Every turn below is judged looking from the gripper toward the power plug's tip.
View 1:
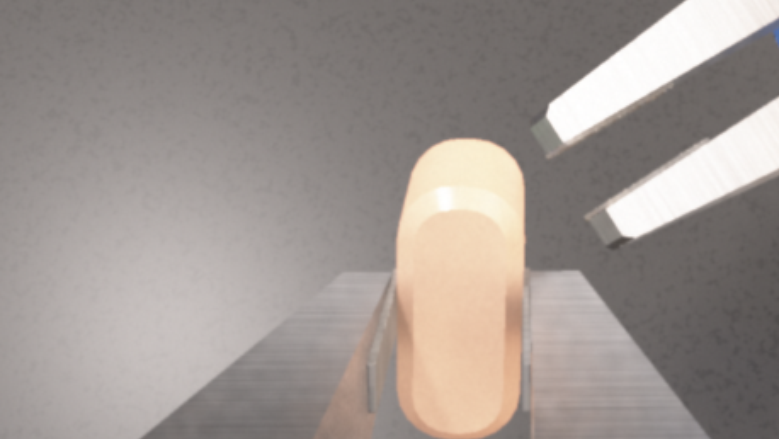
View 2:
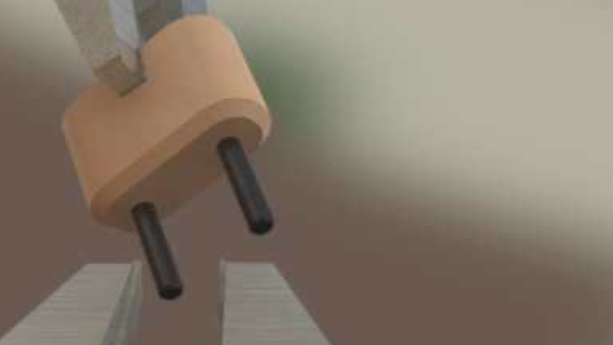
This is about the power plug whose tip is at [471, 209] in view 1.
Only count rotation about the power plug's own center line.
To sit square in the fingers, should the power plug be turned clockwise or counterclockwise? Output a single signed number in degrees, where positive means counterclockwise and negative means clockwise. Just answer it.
+1.9
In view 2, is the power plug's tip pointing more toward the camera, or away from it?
toward
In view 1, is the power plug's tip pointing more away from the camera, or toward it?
away
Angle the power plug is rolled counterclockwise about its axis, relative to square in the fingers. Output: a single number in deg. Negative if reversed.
-1.9
